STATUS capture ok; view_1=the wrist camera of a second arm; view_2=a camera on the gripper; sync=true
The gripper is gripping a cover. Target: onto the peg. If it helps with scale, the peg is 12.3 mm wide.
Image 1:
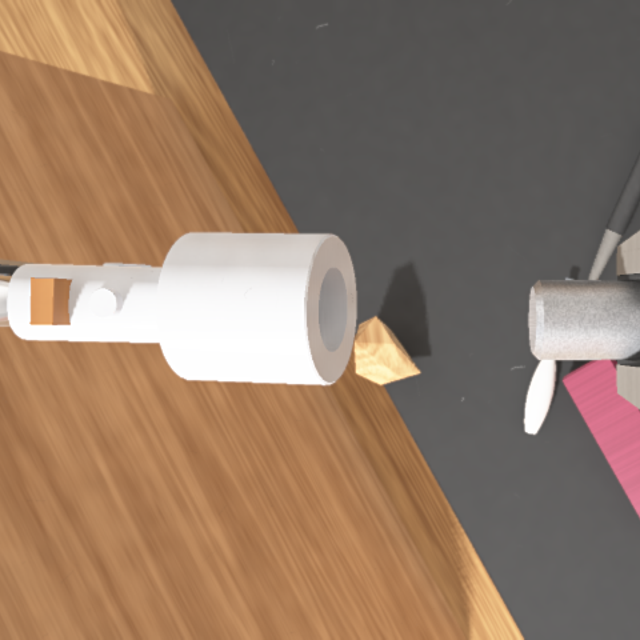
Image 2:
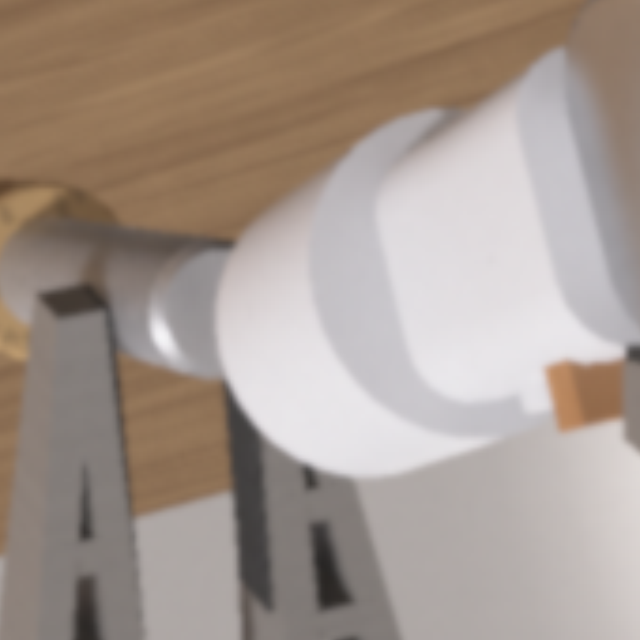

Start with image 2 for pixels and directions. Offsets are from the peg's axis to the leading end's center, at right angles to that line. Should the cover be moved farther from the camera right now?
No

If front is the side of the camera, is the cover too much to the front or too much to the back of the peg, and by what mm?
Too much to the back, 1.3 mm.

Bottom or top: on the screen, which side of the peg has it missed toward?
top

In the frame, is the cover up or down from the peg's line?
It's up from the line in the frame.

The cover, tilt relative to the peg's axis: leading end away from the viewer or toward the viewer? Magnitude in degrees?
4° away

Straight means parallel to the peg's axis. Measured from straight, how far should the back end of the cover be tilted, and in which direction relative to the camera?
4°, away from the camera
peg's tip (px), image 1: (532, 319)
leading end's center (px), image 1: (333, 309)
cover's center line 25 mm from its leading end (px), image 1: (179, 305)
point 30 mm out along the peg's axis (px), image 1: (335, 319)
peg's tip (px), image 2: (221, 309)
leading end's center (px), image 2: (359, 326)
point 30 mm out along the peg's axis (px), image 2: (339, 334)
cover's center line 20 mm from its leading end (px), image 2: (455, 277)
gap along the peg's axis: 30.3 mm
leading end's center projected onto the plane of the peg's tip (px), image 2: (237, 301)
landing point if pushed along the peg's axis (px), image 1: (532, 309)

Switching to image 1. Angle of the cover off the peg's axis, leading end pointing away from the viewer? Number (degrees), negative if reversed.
-14
